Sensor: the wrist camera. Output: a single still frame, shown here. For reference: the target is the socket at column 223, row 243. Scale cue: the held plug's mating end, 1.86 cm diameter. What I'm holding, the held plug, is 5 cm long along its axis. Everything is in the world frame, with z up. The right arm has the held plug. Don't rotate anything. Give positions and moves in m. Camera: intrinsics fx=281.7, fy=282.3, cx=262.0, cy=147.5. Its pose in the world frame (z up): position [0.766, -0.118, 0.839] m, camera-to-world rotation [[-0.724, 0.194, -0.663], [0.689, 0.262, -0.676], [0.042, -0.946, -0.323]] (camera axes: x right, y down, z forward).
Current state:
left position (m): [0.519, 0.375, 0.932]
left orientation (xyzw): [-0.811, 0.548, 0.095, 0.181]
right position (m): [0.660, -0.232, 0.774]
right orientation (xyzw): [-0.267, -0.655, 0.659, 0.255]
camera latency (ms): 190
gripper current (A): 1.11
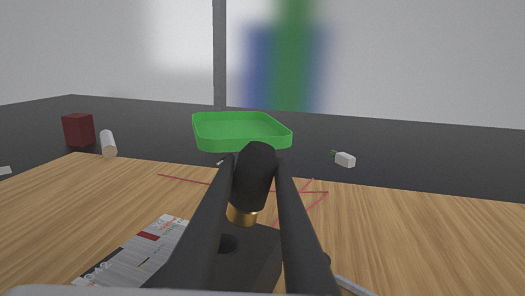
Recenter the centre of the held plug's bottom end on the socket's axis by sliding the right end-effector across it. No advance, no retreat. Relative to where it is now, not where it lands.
[0.011, -0.003, 0.000]
